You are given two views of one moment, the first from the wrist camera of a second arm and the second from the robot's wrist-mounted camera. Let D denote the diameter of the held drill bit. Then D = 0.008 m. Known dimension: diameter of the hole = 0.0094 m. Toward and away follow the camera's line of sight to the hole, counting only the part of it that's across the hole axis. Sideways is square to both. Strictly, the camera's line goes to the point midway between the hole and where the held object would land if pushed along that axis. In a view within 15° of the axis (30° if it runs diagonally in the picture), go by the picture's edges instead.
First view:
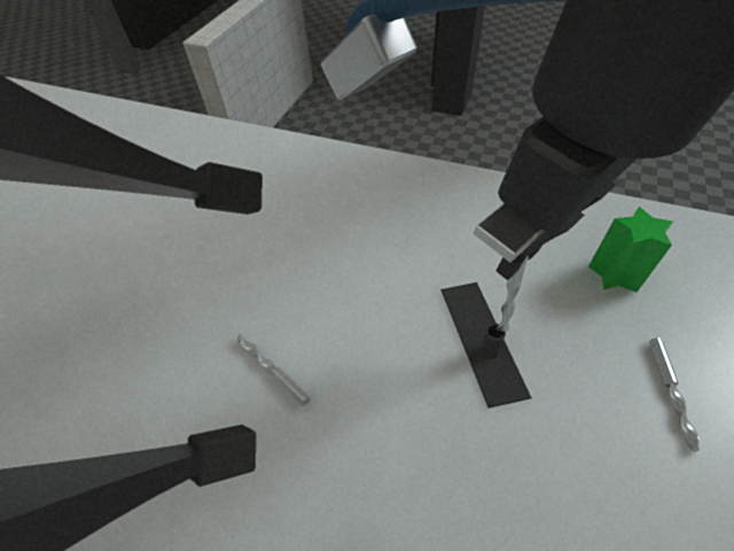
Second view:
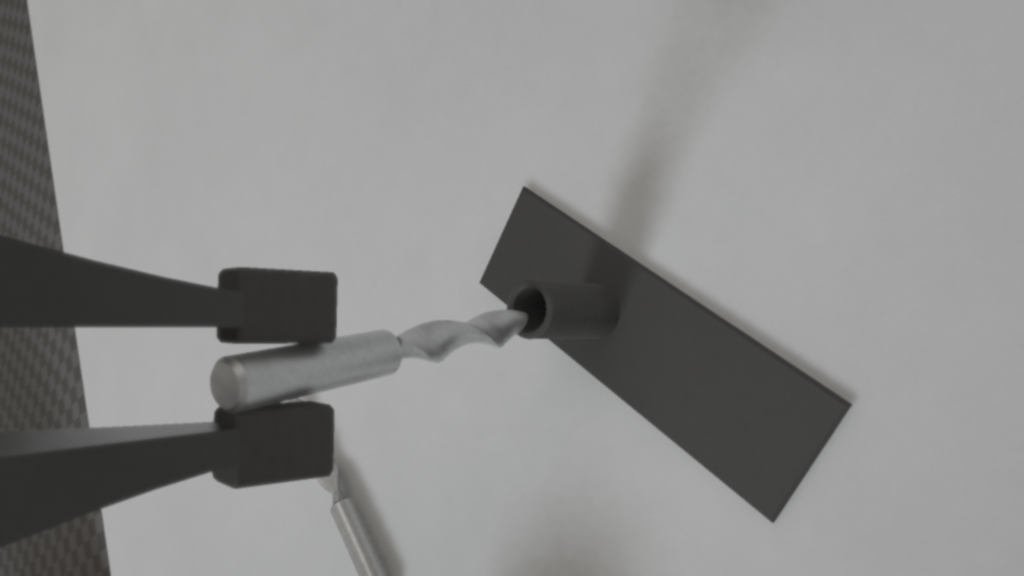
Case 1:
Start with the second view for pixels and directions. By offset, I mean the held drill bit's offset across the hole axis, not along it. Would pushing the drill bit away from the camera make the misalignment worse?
Yes
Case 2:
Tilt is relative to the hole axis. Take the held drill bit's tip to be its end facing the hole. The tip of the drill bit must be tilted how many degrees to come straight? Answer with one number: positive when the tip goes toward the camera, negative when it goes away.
+7°
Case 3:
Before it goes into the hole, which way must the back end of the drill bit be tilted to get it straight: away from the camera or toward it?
The back end must be tilted 7° away from the camera.
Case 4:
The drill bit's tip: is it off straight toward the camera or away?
Away, by 7°.
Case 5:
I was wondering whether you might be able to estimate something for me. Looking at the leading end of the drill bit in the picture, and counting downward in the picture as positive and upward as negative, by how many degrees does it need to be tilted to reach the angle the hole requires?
+7°
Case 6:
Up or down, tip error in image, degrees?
Up 7°
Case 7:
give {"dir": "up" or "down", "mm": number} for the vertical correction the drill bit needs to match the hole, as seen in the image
{"dir": "up", "mm": 3.6}
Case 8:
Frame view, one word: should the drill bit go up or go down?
up
